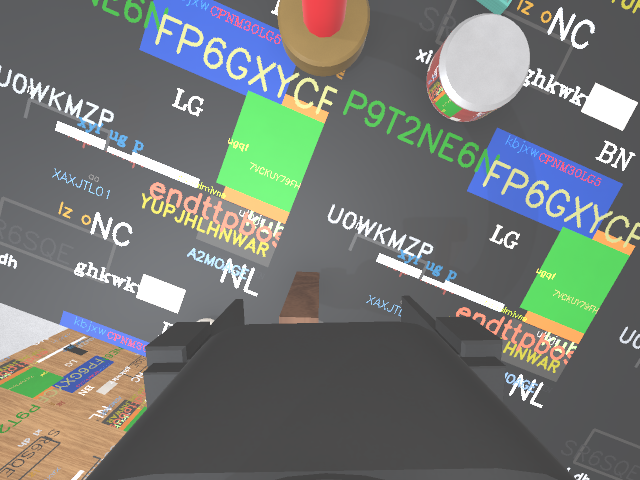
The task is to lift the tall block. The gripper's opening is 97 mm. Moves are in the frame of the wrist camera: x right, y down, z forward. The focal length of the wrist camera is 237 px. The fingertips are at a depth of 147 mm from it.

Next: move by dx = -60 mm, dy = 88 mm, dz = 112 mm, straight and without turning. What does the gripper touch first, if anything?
Nothing
